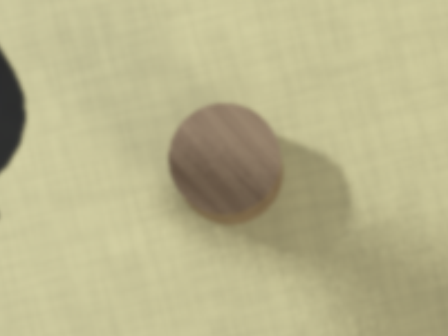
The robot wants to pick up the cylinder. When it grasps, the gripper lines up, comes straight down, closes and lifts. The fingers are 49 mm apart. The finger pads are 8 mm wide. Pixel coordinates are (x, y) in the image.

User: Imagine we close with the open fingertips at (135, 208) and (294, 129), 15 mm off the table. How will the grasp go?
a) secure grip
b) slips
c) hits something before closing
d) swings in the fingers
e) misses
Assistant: a
